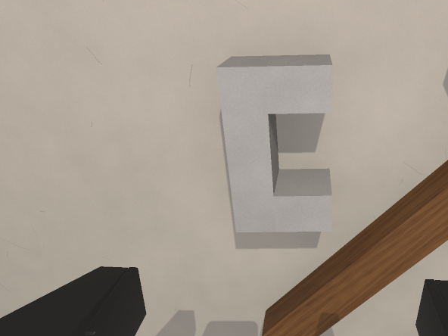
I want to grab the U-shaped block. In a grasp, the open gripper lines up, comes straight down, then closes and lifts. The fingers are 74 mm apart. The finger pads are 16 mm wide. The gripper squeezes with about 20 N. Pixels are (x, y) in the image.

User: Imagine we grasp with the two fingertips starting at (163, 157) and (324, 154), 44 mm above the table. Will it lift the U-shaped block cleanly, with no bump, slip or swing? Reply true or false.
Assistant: false
